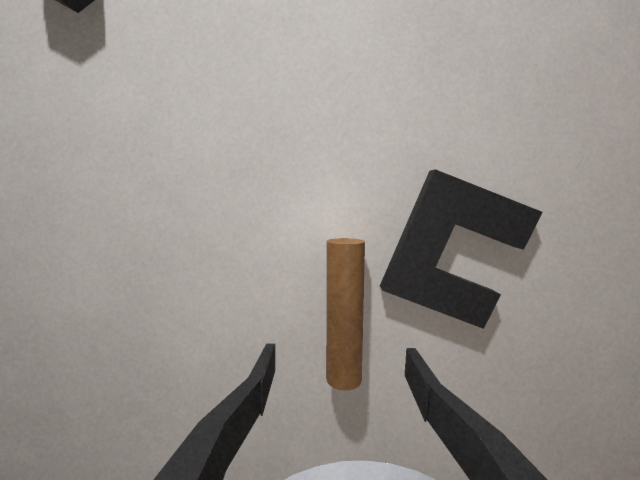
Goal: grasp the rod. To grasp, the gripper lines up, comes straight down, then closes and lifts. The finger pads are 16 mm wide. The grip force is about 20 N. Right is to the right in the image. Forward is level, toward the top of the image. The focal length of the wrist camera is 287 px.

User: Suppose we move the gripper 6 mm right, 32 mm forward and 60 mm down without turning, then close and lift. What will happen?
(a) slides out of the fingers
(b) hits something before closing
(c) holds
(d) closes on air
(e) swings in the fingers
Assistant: c

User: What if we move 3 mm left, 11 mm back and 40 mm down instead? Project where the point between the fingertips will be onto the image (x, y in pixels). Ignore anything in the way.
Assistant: [332, 341]

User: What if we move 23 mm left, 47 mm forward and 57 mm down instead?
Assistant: [304, 251]

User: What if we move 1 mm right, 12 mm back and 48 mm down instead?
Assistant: [338, 337]

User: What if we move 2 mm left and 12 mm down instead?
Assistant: [335, 347]

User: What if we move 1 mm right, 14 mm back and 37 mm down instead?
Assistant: [339, 347]

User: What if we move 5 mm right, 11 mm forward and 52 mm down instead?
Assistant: [343, 304]

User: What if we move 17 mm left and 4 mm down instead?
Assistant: [309, 354]

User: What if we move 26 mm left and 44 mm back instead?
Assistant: [292, 431]
